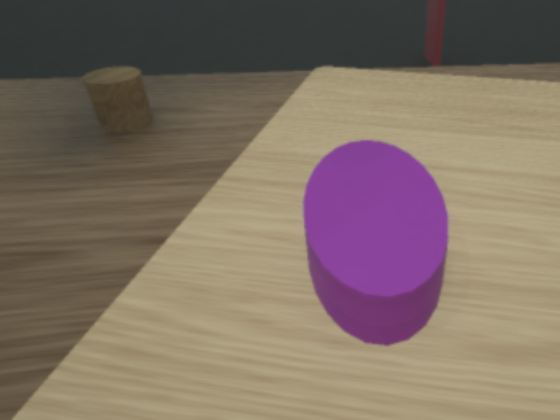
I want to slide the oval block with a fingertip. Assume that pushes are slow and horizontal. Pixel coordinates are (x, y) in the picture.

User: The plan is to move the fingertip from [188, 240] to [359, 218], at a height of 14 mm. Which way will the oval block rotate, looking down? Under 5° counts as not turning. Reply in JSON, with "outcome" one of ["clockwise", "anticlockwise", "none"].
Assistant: {"outcome": "none"}
